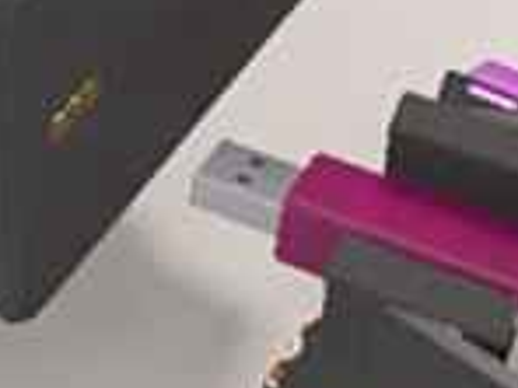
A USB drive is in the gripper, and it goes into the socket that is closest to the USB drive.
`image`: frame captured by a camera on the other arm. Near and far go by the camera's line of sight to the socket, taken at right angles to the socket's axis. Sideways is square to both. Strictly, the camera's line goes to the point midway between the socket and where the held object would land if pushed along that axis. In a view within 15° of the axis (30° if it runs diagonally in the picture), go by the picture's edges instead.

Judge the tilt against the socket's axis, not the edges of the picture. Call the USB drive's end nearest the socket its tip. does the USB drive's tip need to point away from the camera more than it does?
yes

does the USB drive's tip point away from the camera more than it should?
no
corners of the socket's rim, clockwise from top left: [102, 66], [103, 90], [51, 148], [50, 124]
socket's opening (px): [77, 107]
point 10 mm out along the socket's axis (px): [139, 143]
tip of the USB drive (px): [205, 170]

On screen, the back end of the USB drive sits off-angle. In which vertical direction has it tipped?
Up
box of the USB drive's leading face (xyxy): [187, 136, 223, 204]
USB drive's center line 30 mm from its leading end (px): [436, 257]
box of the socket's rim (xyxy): [50, 66, 103, 148]

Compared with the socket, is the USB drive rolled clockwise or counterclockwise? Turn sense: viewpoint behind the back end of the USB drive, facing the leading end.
clockwise

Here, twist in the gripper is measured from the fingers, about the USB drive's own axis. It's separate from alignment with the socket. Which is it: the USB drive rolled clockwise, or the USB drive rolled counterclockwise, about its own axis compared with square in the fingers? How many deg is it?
clockwise, 24°

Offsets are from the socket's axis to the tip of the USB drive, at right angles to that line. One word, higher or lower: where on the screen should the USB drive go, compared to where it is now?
lower

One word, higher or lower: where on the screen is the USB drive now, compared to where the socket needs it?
higher
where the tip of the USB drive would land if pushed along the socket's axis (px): [83, 99]
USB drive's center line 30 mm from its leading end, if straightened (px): [418, 292]
